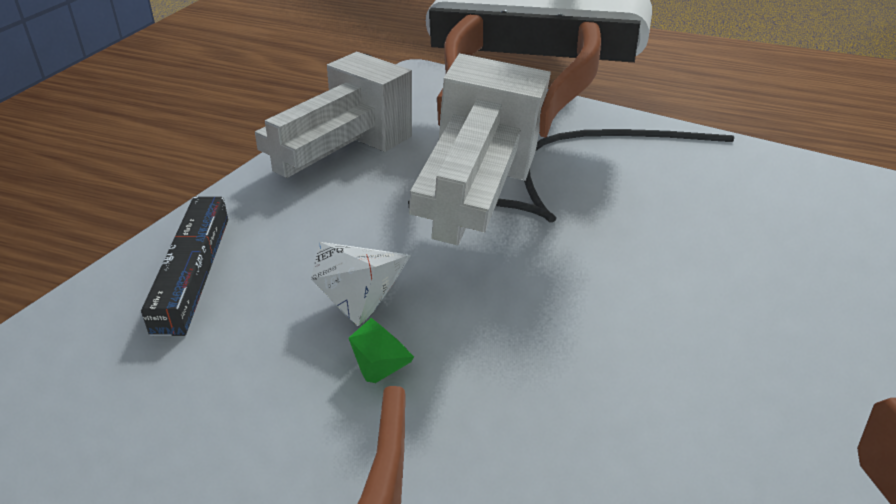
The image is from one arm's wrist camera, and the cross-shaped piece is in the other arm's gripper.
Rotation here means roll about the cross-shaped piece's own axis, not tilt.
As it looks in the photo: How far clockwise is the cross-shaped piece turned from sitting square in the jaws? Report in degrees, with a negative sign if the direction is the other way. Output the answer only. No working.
7
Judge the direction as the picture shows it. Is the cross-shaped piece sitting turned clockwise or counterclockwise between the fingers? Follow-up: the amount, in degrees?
Clockwise, 7°
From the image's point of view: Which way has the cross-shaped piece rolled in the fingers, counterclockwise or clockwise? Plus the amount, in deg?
Clockwise, 7°
